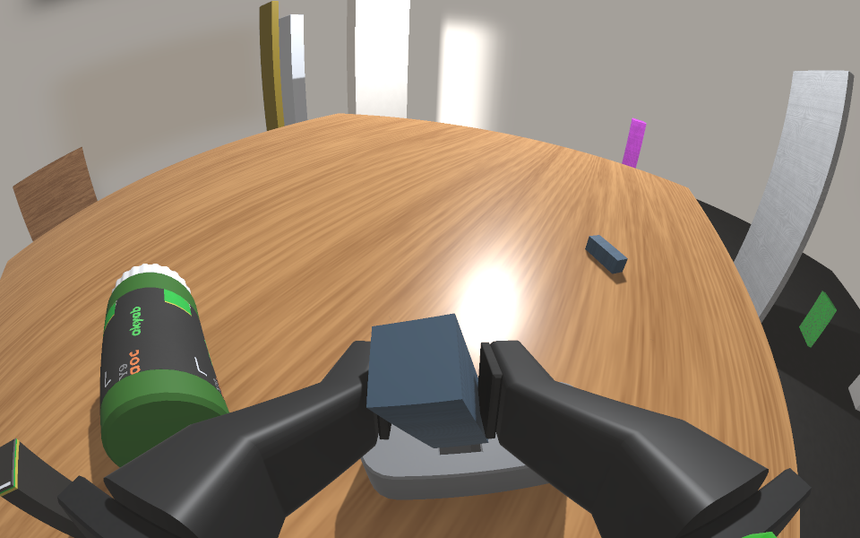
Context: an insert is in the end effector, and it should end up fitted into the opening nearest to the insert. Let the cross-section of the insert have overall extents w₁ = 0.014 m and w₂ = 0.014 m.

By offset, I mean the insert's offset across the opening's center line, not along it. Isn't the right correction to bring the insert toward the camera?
No
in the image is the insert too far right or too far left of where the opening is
too far left
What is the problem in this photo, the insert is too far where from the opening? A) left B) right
A
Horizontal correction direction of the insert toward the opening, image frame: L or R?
R
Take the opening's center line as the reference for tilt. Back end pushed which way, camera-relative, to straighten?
Away from the camera.
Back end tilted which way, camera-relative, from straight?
Toward the camera.
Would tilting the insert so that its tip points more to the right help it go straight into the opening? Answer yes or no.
no
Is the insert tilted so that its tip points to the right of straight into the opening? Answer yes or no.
yes
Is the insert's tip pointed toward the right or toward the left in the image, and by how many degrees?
Toward the right, 12°
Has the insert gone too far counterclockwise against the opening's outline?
No
